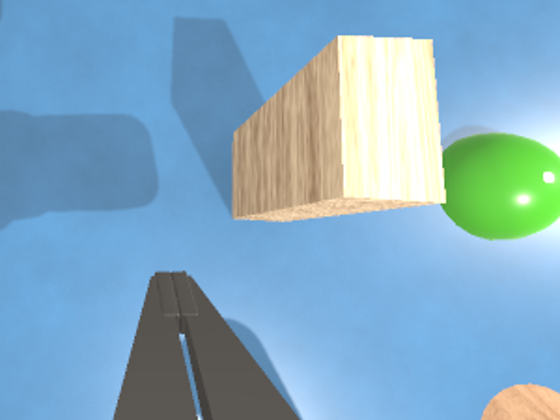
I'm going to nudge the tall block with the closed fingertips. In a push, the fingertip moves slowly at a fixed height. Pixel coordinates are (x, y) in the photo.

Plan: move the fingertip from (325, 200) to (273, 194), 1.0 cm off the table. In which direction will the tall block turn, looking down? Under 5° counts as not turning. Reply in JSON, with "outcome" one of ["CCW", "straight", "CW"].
{"outcome": "CW"}

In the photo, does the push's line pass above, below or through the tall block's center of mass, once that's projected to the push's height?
Below it
